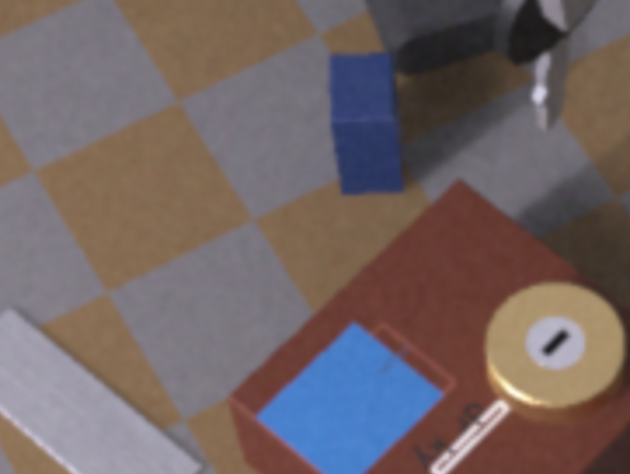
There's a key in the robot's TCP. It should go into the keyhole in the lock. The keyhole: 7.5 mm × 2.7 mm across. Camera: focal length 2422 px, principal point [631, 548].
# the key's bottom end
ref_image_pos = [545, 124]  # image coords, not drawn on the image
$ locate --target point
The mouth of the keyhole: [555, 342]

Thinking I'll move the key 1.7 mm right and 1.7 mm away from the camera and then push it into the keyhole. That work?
No. Tilt the key's back end 3 deg left and 2 deg away from the camera, pivoting on its leading end. Turn it 2 deg counterclockwise, as seen from its back end. Then make that move, and push it straight in.
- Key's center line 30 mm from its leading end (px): [552, 35]
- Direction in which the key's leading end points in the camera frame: [-0.07, 0.37, 0.93]
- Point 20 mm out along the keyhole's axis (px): [555, 298]
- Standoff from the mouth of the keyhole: 89.4 mm
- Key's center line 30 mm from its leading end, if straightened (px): [544, 30]
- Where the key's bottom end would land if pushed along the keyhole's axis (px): [548, 349]
